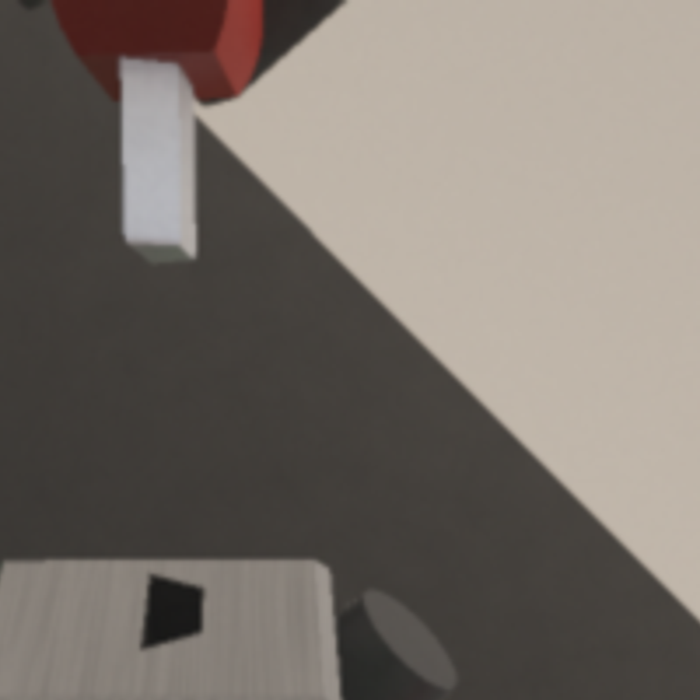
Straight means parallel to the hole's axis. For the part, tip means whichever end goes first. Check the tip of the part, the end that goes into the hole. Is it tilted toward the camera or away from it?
Toward the camera
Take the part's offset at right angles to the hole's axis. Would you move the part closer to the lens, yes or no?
Yes
